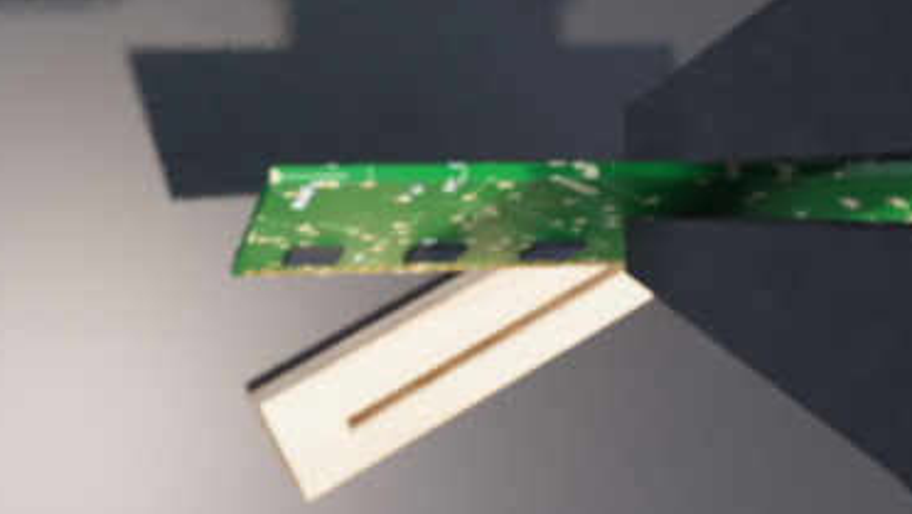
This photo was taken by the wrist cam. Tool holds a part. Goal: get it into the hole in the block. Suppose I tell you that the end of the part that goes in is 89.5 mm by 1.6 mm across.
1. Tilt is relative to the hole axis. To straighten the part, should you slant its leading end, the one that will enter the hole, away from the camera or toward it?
toward
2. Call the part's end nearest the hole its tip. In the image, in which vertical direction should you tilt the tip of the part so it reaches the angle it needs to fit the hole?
Up
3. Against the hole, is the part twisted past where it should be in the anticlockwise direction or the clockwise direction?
clockwise
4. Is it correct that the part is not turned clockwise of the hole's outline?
No
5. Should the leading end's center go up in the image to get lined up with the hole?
No
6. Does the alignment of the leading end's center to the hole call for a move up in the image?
No
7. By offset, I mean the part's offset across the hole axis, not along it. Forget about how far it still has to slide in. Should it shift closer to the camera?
No
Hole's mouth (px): (588, 285)
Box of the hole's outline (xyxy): [356, 161, 795, 425]
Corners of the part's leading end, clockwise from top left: (248, 263), (879, 247), (881, 258), (249, 276)
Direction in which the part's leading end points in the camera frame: [-0.17, 0.26, 0.95]
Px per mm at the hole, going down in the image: 6.3
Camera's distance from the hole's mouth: 19.5 cm
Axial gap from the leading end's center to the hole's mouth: 33.8 mm
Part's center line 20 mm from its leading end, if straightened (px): (667, 270)
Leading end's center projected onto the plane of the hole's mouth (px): (474, 248)
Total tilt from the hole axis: 16 degrees
